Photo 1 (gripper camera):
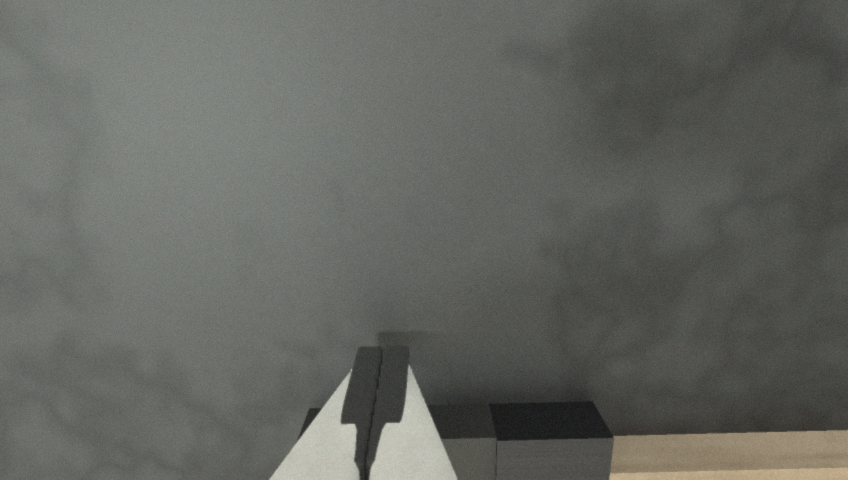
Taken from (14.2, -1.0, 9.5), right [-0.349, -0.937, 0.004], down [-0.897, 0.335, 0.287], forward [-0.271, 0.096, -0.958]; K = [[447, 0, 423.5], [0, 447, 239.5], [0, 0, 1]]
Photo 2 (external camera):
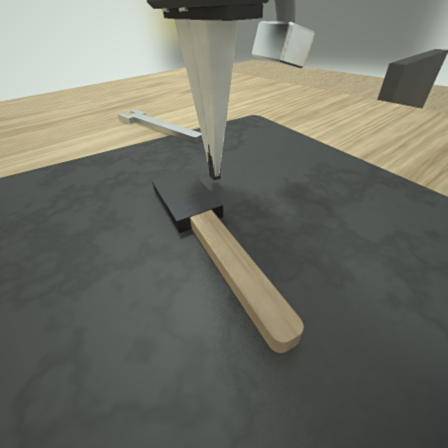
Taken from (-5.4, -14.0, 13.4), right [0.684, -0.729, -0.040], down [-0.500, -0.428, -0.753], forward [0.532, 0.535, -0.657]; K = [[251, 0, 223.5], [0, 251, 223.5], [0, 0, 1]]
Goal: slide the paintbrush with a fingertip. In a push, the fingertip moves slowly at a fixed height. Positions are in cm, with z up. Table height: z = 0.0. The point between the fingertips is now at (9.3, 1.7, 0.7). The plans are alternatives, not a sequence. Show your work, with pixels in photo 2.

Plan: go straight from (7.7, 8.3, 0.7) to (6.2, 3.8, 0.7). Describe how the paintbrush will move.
Center of mass: (203, 222)
Path: (161, 163) to (176, 183)
Looking along the push, its line passes 0.1 cm left of the center of mass.
That leaves almost no lever to turn it.
Answer: It slides along with almost no turn.

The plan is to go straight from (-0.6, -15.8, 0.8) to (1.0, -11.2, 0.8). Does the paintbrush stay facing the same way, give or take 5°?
Center of mass: (203, 222)
Path: (355, 423) to (278, 320)
The line of the push goes through the center of mass.
That leaves almost no lever to turn it.
Answer: Yes.

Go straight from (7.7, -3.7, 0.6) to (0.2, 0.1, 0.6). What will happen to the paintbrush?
Center of mass: (203, 222)
Path: (247, 208) to (144, 234)
Looking along the push, its line passes 0.3 cm right of the center of mass.
The fingertip meets that side 47° from head-on, so it slides along it, and the force ends up right of the center of mass.
That turns it counterclockwise.
Answer: It slides, and turns counterclockwise by about 35° (seen from above).

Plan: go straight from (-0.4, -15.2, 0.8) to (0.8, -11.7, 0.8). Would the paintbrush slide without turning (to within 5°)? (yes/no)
Center of mass: (203, 222)
Path: (341, 407) to (284, 329)
The line of the push goes through the center of mass.
That leaves almost no lever to turn it.
Answer: yes

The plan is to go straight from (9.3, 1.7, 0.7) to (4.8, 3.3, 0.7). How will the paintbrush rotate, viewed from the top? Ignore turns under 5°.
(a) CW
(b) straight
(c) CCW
Center of mass: (203, 222)
Path: (215, 177) to (167, 191)
Looking along the push, its line passes 5.5 cm right of the center of mass.
Pushing on the right turns it counterclockwise.
Answer: c
